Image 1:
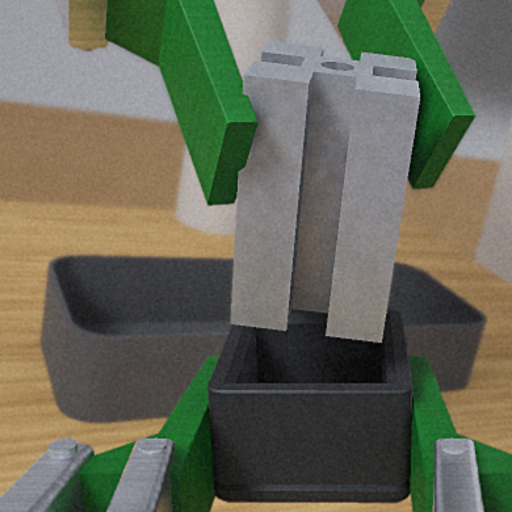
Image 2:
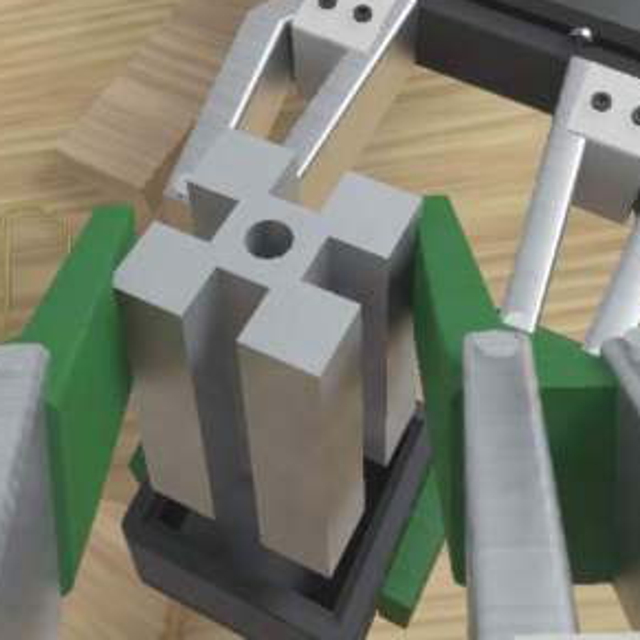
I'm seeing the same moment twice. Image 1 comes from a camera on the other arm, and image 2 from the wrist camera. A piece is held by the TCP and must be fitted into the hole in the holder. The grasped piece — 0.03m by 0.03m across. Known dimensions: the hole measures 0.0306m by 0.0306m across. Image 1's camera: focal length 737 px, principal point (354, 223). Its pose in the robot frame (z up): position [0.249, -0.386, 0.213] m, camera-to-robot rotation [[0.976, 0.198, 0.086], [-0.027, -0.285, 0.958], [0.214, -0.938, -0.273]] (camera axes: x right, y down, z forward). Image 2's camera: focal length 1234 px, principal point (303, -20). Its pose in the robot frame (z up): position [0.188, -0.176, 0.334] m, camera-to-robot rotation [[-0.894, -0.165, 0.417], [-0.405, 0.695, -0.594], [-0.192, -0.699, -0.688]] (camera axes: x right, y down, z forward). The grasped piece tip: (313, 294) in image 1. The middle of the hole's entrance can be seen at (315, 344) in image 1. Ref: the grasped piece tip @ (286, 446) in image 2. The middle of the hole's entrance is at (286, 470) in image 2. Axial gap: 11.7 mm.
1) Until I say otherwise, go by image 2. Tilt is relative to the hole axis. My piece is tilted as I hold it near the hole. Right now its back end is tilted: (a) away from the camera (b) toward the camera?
a

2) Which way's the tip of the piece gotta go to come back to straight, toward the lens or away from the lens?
Away

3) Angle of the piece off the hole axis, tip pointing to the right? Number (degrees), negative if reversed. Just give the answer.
2

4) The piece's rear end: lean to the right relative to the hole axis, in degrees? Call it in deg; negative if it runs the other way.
-2

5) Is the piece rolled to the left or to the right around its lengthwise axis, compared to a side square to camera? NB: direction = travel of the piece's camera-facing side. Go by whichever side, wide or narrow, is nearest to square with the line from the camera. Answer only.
Left

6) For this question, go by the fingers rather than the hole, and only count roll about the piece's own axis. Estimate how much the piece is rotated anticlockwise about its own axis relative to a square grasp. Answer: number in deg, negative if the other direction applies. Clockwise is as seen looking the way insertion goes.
-28
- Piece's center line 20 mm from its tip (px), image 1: (322, 210)
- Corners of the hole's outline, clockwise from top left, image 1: (255, 316), (382, 316), (387, 379), (234, 378)
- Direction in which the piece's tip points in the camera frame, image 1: [-0.12, 0.90, 0.42]
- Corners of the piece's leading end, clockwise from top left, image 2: (250, 335), (415, 407), (329, 578), (151, 488)
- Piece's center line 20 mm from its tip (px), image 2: (280, 372)
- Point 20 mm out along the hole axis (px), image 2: (285, 424)
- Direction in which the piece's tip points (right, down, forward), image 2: [0.04, 0.77, 0.63]
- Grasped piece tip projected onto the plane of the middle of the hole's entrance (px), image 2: (287, 472)
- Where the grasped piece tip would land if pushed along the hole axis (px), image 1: (314, 344)
